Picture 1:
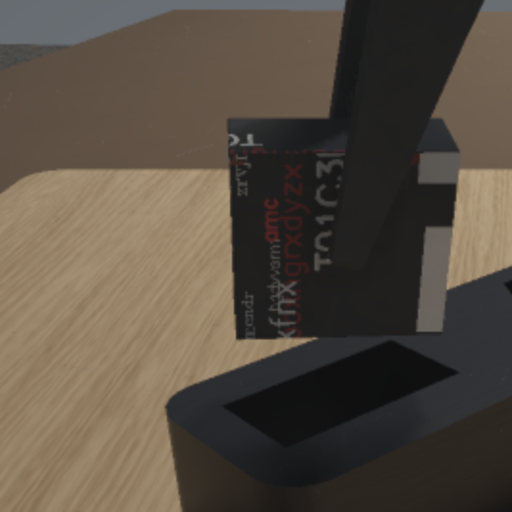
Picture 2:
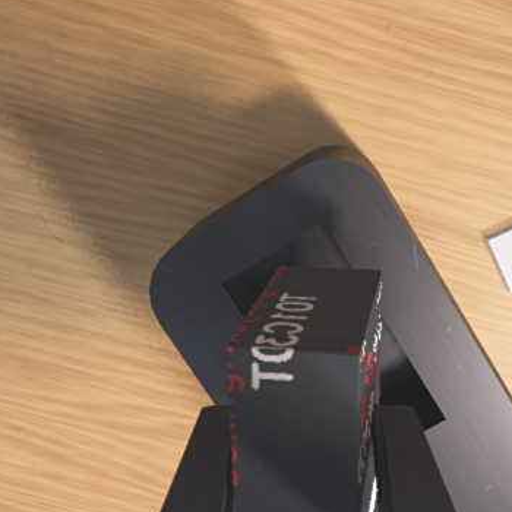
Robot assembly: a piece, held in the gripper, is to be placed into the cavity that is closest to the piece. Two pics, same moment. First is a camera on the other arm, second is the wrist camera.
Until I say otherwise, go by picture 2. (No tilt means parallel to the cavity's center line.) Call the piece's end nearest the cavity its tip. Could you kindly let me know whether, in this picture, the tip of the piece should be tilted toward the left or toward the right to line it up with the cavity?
The tip should be tilted toward the left.

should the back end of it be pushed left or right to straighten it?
right

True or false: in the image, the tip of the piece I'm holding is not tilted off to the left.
True

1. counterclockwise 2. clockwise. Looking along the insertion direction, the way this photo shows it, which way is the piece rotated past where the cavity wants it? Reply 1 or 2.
2

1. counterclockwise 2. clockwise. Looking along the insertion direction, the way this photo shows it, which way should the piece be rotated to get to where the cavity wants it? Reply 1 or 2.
1

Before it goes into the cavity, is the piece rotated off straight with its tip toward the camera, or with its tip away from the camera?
It's rotated with its tip toward the camera.

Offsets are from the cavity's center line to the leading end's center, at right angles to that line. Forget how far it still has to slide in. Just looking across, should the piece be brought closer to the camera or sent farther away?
farther away

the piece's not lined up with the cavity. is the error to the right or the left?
to the left

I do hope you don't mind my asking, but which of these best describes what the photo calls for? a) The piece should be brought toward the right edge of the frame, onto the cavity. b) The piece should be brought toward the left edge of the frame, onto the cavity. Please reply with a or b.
a
